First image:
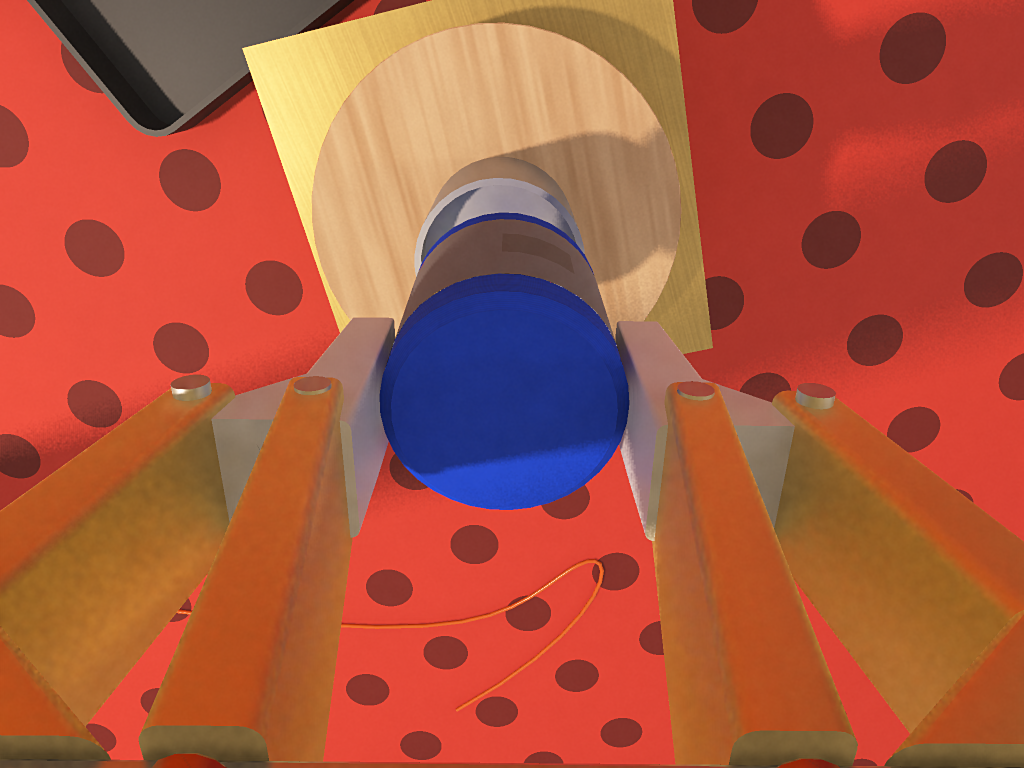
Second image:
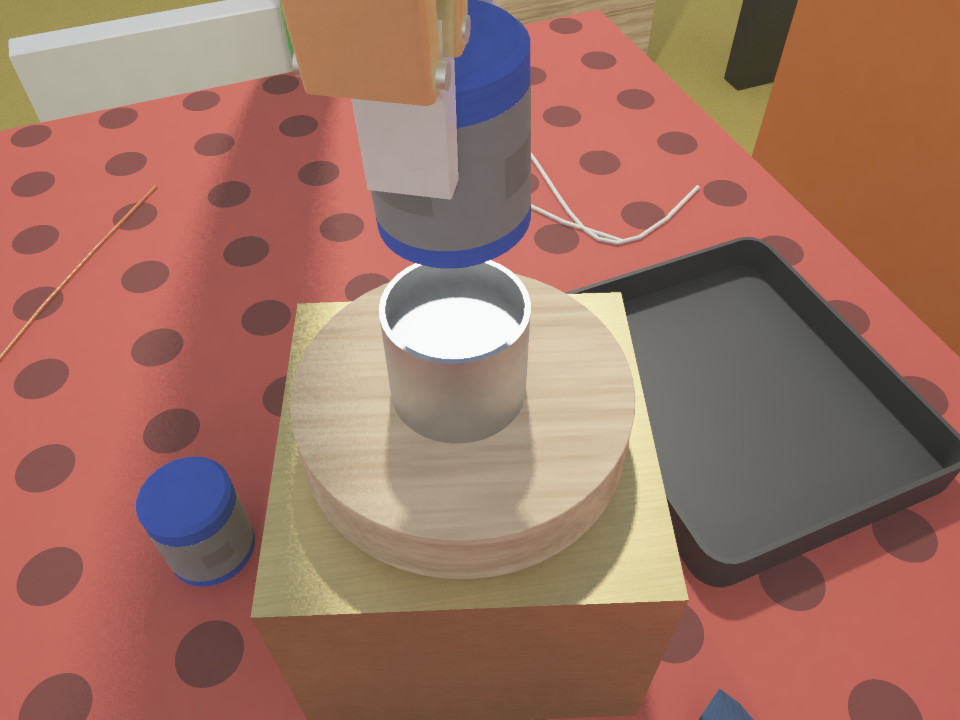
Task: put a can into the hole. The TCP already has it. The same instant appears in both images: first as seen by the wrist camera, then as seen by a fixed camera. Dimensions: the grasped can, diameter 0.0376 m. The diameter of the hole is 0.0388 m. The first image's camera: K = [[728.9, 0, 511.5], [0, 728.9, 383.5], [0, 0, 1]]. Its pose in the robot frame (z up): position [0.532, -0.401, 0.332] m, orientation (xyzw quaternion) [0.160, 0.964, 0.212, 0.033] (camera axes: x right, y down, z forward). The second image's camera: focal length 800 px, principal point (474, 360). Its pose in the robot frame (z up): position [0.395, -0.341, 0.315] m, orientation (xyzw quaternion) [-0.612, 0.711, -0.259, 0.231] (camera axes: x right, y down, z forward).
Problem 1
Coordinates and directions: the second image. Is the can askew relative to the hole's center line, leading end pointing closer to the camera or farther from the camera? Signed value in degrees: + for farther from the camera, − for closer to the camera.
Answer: -1
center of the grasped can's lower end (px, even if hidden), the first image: (505, 300)
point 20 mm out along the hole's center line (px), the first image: (498, 290)
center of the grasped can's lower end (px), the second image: (454, 222)
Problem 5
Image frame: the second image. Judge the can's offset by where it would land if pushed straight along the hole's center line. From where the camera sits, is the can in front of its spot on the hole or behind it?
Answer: in front
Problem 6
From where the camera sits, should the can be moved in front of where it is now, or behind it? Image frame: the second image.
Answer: behind
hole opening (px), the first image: (499, 265)
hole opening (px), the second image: (454, 305)
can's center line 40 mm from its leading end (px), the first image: (504, 391)
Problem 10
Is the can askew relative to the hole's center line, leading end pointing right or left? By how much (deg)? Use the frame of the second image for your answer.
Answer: right, 3°
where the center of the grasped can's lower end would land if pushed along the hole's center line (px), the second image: (458, 310)
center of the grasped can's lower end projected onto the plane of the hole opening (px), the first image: (506, 260)
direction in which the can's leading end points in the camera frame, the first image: [0.00, -0.46, 0.89]
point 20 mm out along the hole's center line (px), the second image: (452, 251)
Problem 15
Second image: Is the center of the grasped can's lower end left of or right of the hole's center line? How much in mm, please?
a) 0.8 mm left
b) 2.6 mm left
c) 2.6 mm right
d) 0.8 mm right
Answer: d
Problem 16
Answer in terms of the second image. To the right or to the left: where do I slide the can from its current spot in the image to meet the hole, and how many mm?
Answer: To the left, 0.8 mm
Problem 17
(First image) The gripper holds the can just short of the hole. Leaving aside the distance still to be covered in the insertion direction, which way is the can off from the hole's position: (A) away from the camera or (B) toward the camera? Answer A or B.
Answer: B
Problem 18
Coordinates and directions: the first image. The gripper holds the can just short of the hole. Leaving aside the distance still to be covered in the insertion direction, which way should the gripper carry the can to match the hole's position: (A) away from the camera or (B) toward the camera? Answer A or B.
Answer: A
